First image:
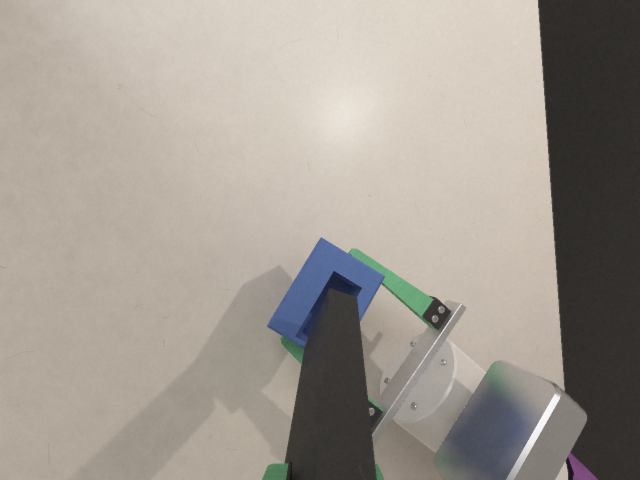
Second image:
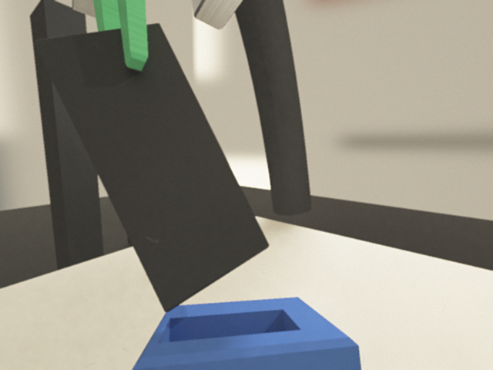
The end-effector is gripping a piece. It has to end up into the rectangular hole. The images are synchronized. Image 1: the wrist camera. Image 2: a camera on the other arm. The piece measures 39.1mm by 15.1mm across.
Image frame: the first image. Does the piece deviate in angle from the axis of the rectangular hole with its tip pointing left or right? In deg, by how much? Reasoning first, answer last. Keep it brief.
Tip at [329, 322]
50 mm back along its center line: [325, 399]
If it were straight, that would be at [346, 343]
The difference has a component of 19.2 px left
At about 2.69 px/mm, that's 19.2 / 2.69 = 7.1 mm
Its rear end leans asin(7.1 / 50) = 8° that way, so its tip points right
Answer: right, 8°
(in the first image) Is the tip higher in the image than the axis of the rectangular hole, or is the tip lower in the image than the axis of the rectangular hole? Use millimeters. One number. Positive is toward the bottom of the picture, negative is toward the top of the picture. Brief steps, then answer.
Tip at [329, 322], rectangular hole at [329, 311]
Gap along the axis ≈ 16.7 mm
Pushed straight in, it lands at [326, 318]
Its miss has a component of 6.6 px toward the bottom of the picture
Scale that way ≈ 1.74 px/mm
Offset = 6.6 / 1.74 = 3.8 mm
Answer: +3.8
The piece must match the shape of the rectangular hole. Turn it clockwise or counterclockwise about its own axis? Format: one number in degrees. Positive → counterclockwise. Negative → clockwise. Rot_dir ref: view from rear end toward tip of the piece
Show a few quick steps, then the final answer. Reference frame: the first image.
Across its tip, its midline runs from [317, 318] to [341, 326]
Matched to the rectangular hole, that would run from [319, 316] to [340, 328]
So it's rolled about 12° counterclockwise
Answer: -12
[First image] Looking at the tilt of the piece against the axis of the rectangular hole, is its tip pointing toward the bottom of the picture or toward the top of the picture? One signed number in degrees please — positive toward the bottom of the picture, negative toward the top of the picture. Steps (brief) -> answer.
Tip at [329, 322]
50 mm back along its center line: [325, 399]
If it were straight, that would be at [346, 343]
The difference has a component of 60.4 px toward the bottom of the picture
At about 2.84 px/mm, that's 60.4 / 2.84 = 21.3 mm
Its rear end leans asin(21.3 / 50) = 25° that way, so its tip points toward the top of the picture
Answer: -25
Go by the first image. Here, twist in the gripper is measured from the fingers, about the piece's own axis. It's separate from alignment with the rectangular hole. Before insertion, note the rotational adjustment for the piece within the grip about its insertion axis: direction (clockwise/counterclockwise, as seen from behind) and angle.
Counterclockwise, 21°
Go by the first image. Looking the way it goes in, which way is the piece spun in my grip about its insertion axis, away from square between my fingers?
Clockwise
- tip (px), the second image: [218, 273]
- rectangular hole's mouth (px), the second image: [230, 323]
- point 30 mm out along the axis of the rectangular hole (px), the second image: [229, 235]
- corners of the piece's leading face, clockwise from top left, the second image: [167, 299], [254, 245], [268, 248], [168, 312]
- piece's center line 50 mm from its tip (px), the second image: [156, 148]
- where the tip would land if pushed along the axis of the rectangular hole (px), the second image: [218, 325]
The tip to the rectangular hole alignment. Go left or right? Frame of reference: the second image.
right
